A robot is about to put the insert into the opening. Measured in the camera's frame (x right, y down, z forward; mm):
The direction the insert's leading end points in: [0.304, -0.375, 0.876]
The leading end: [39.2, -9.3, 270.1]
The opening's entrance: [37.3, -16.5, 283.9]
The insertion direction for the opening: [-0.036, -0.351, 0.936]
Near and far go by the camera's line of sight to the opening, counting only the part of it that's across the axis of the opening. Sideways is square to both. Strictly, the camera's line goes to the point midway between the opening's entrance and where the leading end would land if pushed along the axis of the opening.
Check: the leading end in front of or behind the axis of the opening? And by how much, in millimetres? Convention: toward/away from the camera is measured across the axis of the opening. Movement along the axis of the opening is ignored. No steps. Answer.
2.3 mm behind
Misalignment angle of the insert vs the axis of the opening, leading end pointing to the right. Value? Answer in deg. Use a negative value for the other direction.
18
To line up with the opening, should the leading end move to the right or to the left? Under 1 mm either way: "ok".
ok
